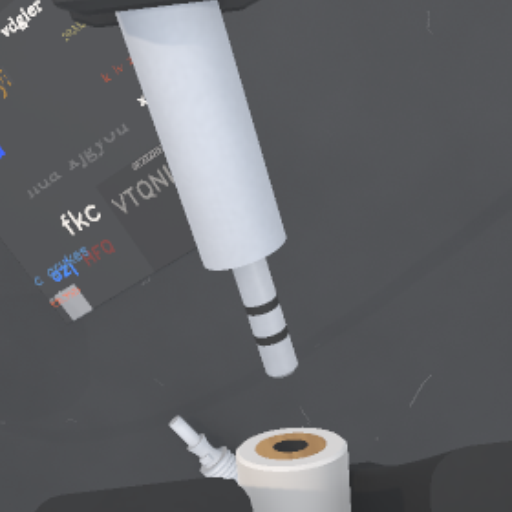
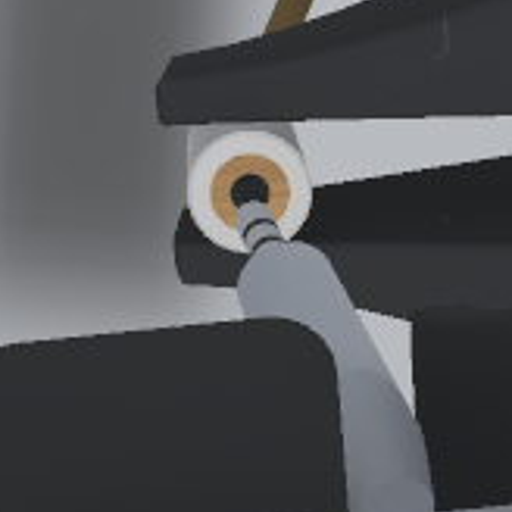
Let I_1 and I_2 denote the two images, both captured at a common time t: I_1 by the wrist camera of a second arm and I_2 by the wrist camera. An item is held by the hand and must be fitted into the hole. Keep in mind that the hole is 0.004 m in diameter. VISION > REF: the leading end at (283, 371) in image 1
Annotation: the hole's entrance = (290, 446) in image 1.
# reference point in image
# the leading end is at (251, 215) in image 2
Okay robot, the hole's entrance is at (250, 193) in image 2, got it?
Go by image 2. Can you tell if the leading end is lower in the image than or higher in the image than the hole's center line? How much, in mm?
0 mm
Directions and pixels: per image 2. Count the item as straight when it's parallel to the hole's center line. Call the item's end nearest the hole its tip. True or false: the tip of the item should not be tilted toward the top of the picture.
True
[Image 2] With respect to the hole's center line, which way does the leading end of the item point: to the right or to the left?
Left
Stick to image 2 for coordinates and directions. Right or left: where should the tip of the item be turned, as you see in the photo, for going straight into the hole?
right
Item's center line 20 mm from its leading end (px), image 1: (225, 191)
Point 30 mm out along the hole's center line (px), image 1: (267, 160)
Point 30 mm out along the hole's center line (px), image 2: (265, 280)
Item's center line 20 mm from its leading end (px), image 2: (302, 320)
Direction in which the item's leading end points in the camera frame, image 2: [-0.22, -0.52, 0.82]
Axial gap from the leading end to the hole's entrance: 9 mm
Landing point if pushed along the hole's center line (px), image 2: (248, 194)
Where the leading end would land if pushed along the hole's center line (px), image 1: (289, 445)
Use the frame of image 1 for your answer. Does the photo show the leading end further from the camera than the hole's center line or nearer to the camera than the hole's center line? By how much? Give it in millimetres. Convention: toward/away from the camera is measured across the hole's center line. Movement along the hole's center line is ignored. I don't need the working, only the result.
0 mm
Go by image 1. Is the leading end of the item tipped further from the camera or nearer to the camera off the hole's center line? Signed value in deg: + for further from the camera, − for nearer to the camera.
10
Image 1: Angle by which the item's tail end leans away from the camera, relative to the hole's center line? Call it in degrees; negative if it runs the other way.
-10
